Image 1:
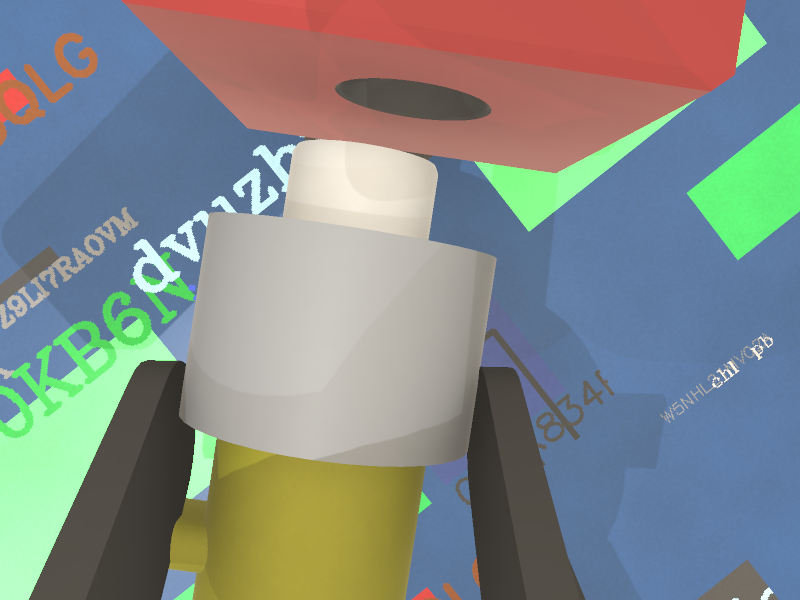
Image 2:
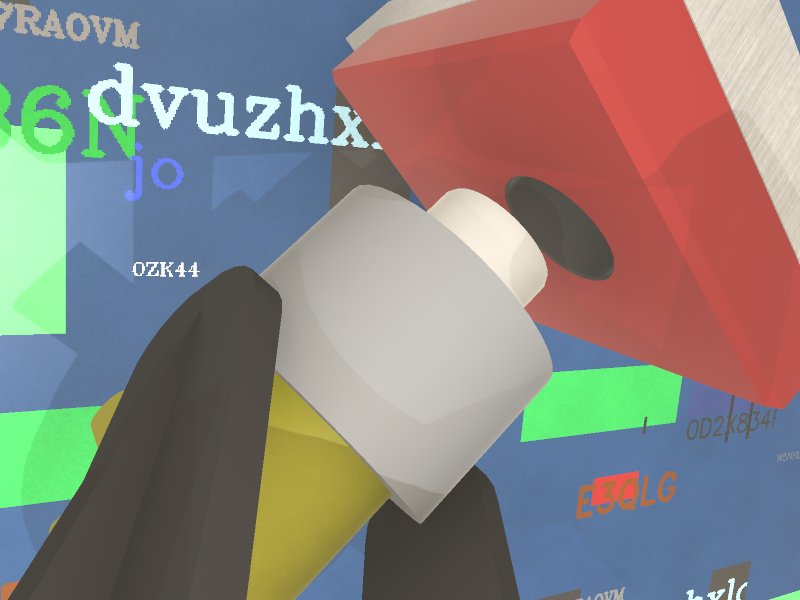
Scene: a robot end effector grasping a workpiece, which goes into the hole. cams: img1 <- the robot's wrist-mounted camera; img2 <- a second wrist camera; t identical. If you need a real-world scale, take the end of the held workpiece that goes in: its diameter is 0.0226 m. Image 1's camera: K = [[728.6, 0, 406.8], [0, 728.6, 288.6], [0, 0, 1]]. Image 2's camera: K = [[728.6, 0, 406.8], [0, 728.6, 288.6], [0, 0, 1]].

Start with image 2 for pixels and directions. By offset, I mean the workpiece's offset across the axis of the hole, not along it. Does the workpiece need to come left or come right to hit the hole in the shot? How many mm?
Right, 6.3 mm

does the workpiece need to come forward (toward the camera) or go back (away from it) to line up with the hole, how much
back, 0.8 mm

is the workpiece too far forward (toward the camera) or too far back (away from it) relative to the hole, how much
too far forward, 0.8 mm

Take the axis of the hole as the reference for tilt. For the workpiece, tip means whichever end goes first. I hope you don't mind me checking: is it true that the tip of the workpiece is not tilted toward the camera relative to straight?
Yes
